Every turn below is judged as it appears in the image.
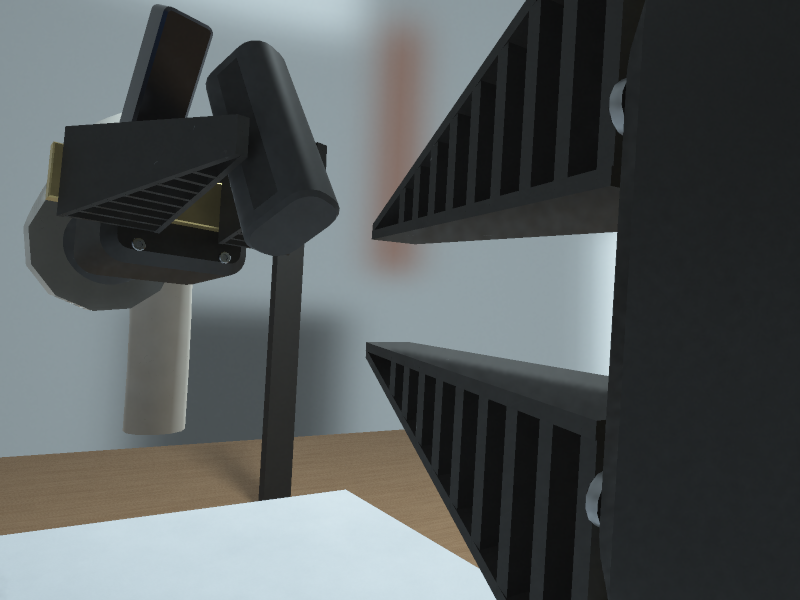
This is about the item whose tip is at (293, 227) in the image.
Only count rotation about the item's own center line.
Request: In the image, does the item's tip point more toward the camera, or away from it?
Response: Toward
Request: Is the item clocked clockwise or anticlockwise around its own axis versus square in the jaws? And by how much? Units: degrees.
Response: 19 degrees clockwise
